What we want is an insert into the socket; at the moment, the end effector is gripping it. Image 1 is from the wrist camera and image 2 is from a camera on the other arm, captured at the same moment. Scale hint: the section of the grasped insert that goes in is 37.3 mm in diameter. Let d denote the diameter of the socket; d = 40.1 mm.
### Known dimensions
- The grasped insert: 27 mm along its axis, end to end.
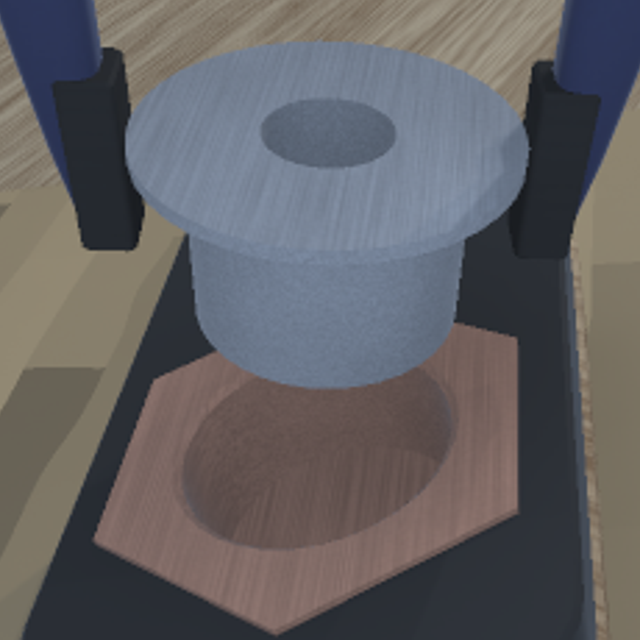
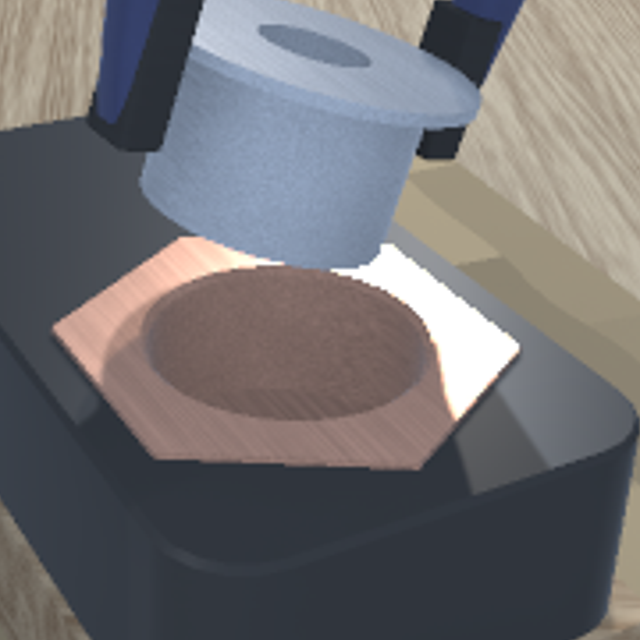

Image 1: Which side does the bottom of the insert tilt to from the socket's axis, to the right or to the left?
left
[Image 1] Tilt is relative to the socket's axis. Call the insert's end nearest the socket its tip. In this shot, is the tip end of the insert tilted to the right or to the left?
It's tilted to the left.
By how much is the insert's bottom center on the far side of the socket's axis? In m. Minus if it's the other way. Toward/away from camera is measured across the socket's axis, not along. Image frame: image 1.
0.013
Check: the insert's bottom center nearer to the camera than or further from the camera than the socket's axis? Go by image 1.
further
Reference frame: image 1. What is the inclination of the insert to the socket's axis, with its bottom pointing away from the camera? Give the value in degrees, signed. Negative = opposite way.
7
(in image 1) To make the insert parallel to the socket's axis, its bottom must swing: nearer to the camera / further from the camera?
nearer
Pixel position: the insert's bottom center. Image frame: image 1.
[326, 300]
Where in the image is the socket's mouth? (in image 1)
[312, 435]
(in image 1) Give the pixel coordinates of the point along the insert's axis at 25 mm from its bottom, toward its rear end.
[328, 143]
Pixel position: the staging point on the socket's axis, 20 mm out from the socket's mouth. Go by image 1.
[272, 325]
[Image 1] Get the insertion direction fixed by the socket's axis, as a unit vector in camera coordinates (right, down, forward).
[0.23, 0.71, 0.67]
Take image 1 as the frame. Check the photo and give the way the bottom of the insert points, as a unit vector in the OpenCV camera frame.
[-0.03, 0.69, 0.72]
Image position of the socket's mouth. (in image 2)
[286, 336]
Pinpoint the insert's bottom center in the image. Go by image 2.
[261, 212]
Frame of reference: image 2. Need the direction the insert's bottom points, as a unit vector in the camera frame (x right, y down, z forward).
[-0.28, 0.91, 0.32]
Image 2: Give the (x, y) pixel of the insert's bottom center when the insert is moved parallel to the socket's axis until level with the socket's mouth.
[258, 286]
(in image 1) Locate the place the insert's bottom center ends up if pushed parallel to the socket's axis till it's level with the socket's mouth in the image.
[347, 367]
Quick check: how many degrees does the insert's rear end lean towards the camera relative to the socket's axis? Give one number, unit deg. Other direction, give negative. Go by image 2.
-7
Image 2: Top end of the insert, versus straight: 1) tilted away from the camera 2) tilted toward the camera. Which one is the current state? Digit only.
1
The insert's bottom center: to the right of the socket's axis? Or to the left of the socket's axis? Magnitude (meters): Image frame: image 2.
left, 0.005 m
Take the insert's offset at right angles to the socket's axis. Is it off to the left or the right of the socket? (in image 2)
left
